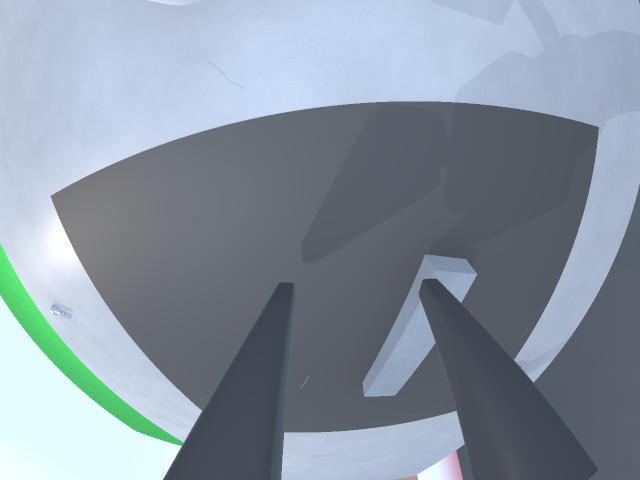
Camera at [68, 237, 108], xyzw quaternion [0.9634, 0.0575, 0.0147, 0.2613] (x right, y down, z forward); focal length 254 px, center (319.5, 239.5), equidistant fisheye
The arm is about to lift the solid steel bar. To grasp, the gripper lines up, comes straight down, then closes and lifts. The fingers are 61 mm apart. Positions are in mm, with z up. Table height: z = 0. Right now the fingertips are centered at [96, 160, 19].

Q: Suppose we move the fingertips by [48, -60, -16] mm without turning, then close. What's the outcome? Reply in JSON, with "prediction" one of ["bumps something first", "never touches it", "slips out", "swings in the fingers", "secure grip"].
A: {"prediction": "secure grip"}
